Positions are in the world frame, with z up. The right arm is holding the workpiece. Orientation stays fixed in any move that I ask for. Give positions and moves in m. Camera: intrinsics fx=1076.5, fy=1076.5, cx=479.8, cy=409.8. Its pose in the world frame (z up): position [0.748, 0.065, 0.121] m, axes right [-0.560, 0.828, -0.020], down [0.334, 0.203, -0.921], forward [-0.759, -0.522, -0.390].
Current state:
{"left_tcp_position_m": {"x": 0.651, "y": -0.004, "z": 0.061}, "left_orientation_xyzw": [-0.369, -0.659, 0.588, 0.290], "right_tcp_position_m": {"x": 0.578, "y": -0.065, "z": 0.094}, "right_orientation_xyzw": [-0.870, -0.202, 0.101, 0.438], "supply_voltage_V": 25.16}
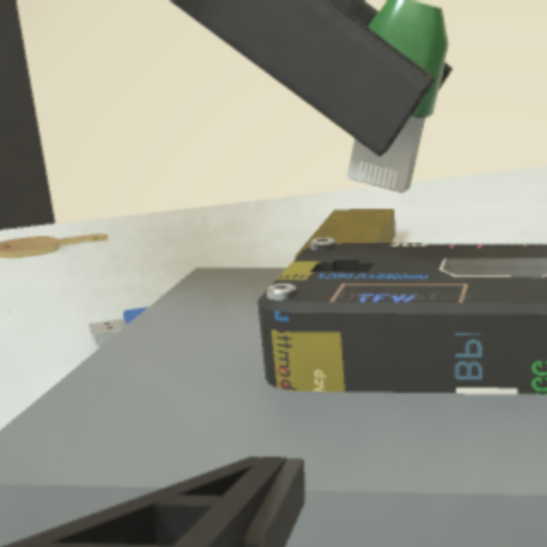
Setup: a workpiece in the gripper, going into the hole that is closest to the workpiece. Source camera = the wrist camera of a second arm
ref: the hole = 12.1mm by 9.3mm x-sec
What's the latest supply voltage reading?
25.16 V
